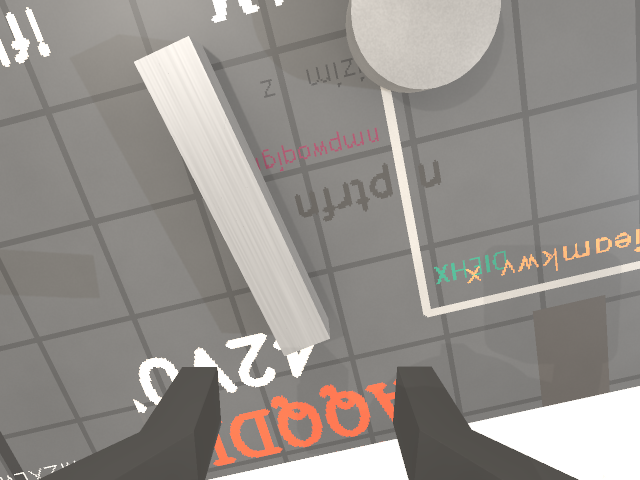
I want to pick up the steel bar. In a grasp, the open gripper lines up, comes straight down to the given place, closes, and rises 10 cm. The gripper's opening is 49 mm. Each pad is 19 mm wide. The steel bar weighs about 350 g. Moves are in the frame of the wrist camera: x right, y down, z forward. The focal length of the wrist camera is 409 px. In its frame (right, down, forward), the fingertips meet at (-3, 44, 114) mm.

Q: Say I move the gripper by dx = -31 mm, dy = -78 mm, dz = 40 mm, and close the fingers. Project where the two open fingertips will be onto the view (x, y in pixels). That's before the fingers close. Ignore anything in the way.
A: (162, 148) and (293, 150)

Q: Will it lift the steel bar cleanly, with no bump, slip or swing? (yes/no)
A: yes

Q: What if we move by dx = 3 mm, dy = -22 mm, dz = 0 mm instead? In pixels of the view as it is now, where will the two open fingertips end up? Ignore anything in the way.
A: (230, 316) and (405, 316)

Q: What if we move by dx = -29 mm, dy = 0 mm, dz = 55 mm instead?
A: (182, 345) and (301, 345)

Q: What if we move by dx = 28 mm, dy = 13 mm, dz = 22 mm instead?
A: (319, 410) and (465, 409)

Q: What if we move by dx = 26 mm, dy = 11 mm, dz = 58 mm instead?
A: (314, 368) and (430, 368)
